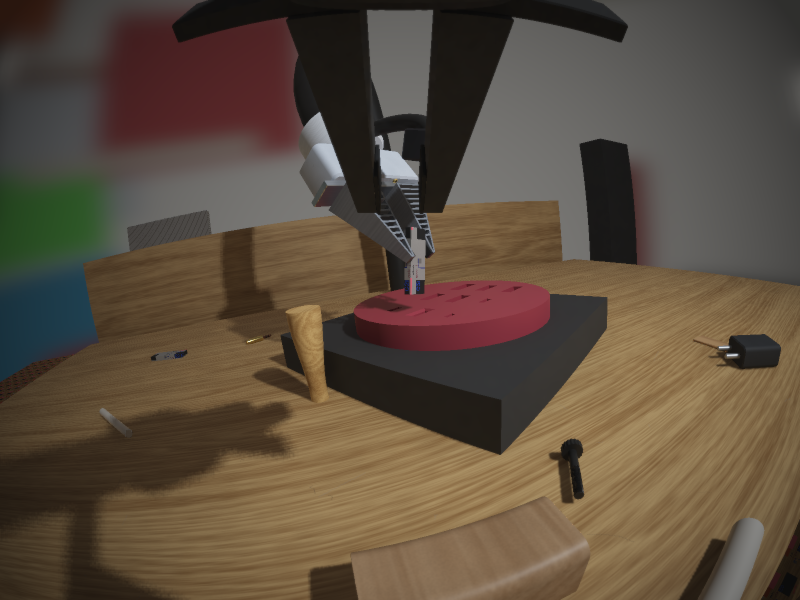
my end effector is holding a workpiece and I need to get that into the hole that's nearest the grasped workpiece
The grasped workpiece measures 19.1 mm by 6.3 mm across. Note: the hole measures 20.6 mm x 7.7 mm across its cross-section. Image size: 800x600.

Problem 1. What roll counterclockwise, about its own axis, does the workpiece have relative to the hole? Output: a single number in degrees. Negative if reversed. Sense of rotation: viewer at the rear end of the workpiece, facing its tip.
5
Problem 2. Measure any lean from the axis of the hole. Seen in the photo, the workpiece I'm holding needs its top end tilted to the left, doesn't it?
Yes
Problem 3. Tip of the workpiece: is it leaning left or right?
Left.
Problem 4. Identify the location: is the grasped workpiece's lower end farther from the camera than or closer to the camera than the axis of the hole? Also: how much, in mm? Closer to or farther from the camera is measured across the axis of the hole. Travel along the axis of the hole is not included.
Can't tell exactly from this view: probably between 1 mm closer and 15 mm farther. I'd look again from closer, or from another side.
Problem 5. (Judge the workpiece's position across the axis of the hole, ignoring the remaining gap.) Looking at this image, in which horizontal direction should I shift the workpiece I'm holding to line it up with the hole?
To the right.
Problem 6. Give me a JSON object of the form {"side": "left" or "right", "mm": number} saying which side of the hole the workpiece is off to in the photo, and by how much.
{"side": "left", "mm": 3}
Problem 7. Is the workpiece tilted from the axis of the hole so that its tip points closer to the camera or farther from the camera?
closer
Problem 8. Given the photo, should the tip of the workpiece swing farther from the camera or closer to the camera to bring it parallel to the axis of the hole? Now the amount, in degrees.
7° farther
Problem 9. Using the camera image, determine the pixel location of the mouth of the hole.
(420, 312)
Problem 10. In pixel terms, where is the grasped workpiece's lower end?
(414, 294)
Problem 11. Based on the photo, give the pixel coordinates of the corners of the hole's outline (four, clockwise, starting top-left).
(408, 314), (424, 308), (431, 309), (415, 315)
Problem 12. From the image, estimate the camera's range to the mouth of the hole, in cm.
29.2 cm
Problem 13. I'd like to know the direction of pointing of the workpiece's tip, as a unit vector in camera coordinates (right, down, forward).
[-0.02, 1.00, 0.07]
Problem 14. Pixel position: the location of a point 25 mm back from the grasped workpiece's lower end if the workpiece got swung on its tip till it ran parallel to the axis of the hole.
(411, 264)
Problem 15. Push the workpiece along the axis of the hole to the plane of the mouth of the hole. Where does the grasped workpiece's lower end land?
(416, 311)
